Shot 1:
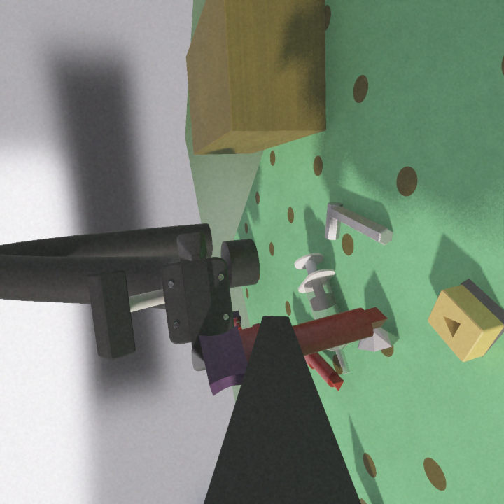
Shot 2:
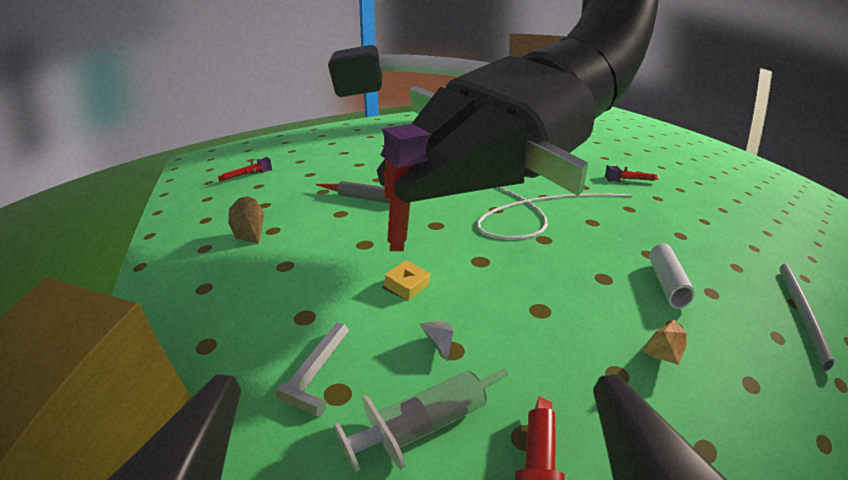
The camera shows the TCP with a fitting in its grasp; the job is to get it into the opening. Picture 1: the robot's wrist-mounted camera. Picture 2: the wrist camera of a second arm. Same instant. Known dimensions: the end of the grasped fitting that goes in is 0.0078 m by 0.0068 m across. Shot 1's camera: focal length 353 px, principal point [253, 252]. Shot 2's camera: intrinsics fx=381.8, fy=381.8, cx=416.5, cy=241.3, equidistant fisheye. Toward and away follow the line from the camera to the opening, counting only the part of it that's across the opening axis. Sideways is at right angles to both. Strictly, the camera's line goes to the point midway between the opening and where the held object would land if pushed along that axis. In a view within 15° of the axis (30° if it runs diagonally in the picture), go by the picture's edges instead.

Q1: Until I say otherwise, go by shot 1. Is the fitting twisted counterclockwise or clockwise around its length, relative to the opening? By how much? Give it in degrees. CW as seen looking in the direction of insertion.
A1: 15 deg clockwise

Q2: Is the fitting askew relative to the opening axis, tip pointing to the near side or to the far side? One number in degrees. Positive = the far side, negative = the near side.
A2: -2

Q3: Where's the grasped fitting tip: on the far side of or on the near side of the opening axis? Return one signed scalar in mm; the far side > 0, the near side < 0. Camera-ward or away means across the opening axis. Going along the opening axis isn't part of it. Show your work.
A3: Shot 1: tip at [381, 317], opening at [451, 325]
Shot 2: tip at [396, 248], opening at [407, 273]
Let g be the gap along the axis, d the offset away from shot 1's camera, and s the offset downward in shot 1
s ≈ -9.8 mm
In shot 1 it looks 20.7 mm out along the axis: 0.8 g + 0.59 d + 0.02 s = 20.7
In shot 2 it looks 12.9 mm out along the axis: 0.77 g - 0.58 d + 0.26 s = 12.9
Solving: g = 23.1 mm, d = 4.1 mm
Answer: 4.1
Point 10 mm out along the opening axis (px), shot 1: [428, 332]
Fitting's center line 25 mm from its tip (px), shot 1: [319, 334]
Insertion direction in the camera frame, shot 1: [0.96, -0.21, 0.20]
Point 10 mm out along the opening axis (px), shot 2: [408, 260]
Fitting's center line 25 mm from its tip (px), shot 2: [399, 209]
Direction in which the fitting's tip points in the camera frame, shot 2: [-0.10, 0.80, 0.59]
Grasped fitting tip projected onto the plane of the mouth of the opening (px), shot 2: [394, 281]
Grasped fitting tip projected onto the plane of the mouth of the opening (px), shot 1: [434, 302]
